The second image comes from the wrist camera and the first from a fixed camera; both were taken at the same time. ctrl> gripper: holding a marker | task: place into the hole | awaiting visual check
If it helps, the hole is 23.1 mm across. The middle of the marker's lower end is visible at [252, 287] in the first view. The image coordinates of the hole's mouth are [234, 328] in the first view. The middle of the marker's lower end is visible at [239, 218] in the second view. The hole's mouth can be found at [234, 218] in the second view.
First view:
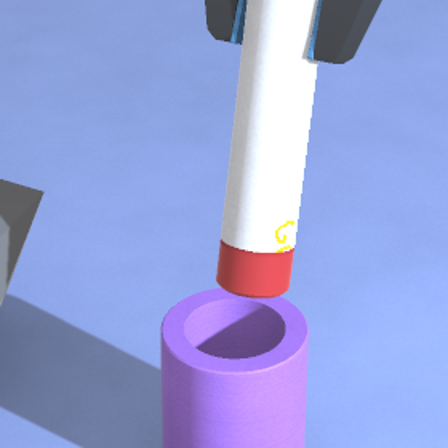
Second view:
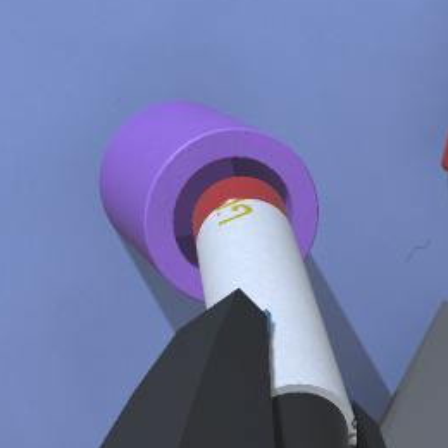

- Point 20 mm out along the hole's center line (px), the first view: [235, 254]
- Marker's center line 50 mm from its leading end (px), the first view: [278, 67]
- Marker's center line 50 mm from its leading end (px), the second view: [274, 360]
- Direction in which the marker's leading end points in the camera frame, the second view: [-0.15, -0.47, 0.87]
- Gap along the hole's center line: 12 mm
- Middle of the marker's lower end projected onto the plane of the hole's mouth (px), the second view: [219, 204]
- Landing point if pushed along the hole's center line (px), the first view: [251, 332]
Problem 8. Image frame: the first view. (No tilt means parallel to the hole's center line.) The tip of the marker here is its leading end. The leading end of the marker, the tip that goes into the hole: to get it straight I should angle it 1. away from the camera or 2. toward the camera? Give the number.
1
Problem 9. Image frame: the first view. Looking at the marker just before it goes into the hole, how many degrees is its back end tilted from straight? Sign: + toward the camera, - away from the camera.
-15.2°
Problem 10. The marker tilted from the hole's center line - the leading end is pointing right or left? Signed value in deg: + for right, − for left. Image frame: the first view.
-5.6
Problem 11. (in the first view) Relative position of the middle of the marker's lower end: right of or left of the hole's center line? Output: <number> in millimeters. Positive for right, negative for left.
4
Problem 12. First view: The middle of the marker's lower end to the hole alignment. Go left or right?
Left
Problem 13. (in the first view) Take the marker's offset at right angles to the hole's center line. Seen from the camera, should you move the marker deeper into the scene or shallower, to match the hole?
Deeper
